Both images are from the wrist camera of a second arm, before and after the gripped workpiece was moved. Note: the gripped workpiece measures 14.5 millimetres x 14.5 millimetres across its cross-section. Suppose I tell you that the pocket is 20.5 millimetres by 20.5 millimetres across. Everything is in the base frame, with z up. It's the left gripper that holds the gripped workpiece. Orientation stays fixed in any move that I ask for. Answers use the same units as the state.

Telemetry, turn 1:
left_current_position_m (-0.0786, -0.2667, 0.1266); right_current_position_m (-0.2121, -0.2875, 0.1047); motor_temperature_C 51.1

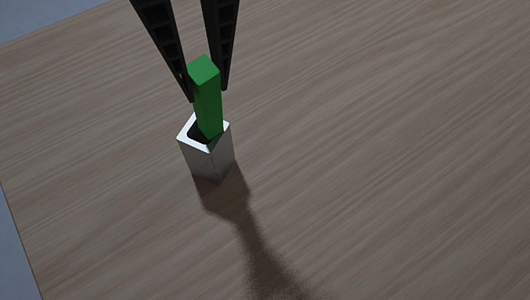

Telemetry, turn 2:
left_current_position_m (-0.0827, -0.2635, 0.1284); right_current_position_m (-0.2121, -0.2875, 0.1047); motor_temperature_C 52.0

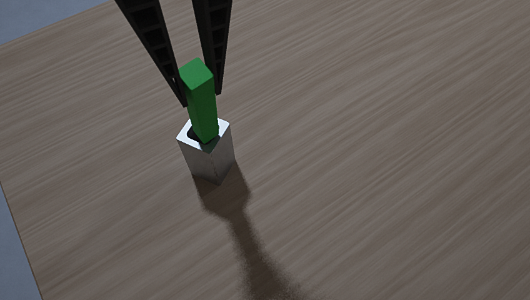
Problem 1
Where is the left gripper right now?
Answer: (-0.0827, -0.2635, 0.1284)
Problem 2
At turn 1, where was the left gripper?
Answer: (-0.0786, -0.2667, 0.1266)
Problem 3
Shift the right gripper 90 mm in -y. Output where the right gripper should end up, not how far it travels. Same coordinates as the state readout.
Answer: (-0.2121, -0.3775, 0.1047)
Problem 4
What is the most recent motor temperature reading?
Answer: 52.0 C
